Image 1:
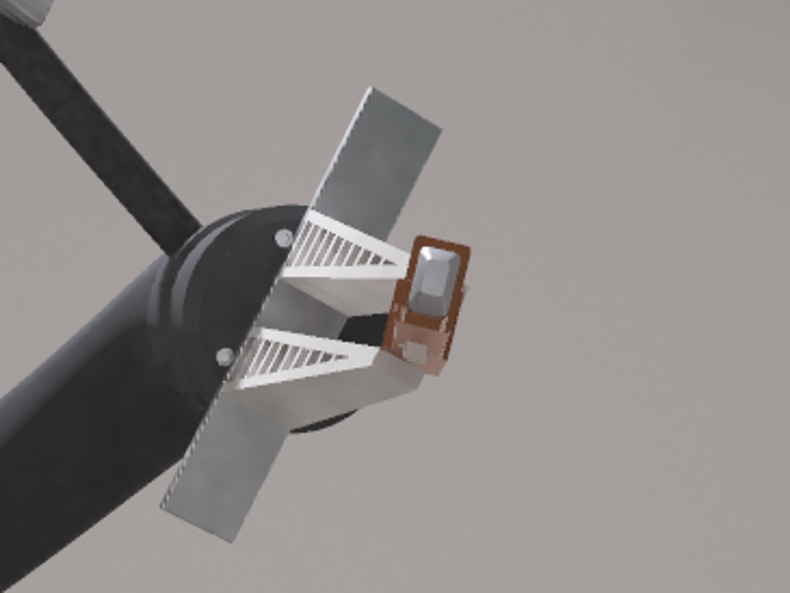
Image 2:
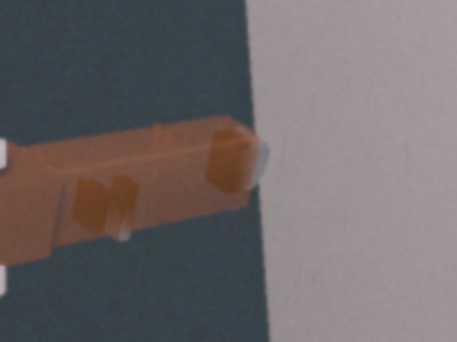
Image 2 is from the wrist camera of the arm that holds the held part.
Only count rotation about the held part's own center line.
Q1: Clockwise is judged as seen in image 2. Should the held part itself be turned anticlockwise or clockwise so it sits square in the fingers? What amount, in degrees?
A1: 14.0° anticlockwise

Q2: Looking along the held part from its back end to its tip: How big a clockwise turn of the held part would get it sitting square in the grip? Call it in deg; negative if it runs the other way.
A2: -14.0
